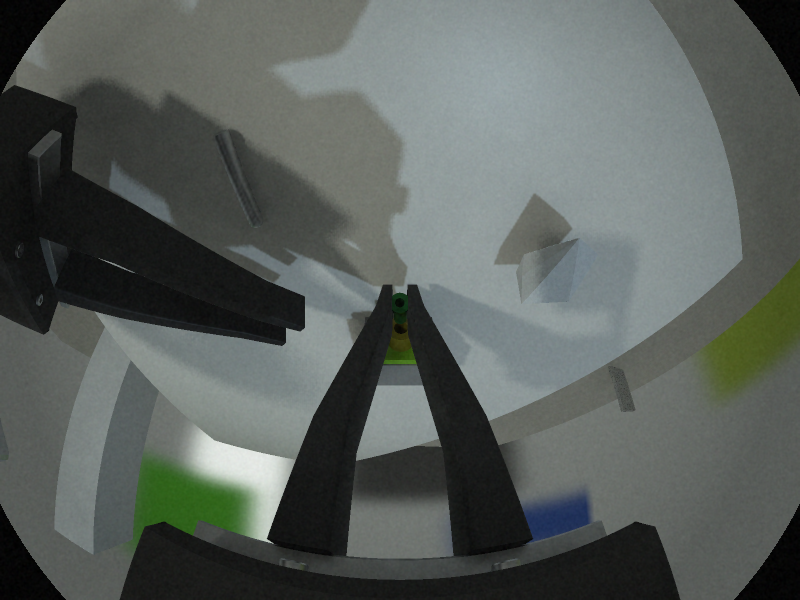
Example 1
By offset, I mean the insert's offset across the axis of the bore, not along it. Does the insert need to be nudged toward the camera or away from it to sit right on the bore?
Toward it

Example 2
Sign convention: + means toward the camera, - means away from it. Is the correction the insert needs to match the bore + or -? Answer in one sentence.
The correction is +.

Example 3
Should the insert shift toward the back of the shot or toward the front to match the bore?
Toward the front

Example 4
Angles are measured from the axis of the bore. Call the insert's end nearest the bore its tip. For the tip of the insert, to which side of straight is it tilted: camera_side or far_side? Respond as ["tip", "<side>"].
["tip", "far_side"]

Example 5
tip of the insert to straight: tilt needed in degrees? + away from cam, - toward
-21°
